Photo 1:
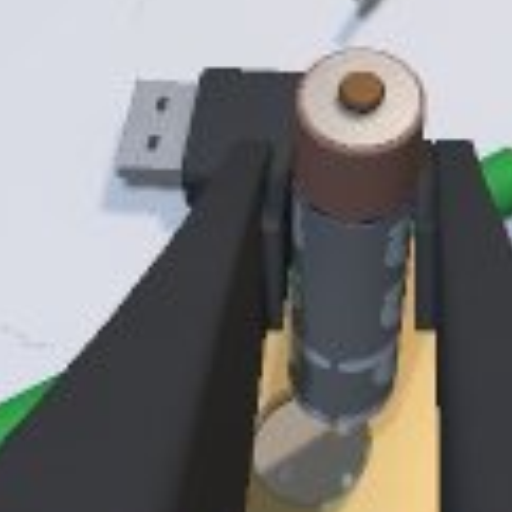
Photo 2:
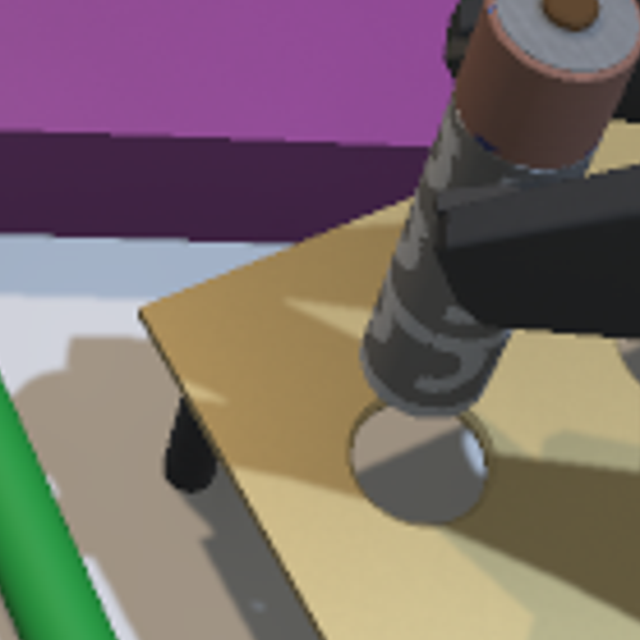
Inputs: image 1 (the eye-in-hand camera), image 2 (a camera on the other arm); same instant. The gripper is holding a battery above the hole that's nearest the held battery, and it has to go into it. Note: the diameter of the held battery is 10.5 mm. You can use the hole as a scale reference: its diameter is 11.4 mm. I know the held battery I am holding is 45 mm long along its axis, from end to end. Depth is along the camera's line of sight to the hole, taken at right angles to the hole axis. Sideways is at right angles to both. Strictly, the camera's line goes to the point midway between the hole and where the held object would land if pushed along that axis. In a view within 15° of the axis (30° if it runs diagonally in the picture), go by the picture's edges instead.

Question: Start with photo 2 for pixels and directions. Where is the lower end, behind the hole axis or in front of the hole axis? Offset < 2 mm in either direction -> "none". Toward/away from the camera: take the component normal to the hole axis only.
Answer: behind

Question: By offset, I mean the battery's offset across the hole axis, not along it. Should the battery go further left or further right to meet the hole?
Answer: right

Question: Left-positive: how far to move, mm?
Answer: -3 mm
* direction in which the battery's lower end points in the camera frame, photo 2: [-0.03, 0.48, 0.87]
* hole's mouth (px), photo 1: [309, 443]
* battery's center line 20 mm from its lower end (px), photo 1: [350, 262]
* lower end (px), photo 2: [424, 363]
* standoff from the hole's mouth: 9 mm

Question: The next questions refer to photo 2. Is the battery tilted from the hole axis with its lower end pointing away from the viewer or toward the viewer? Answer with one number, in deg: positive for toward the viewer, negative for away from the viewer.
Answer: 3

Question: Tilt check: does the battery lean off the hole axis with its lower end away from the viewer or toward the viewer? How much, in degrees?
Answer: 3 deg toward
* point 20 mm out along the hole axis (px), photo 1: [300, 339]
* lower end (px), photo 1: [342, 376]
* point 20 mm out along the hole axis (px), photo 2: [479, 344]
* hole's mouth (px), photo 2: [422, 457]
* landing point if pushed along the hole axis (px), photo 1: [344, 422]
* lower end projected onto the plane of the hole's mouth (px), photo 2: [400, 414]
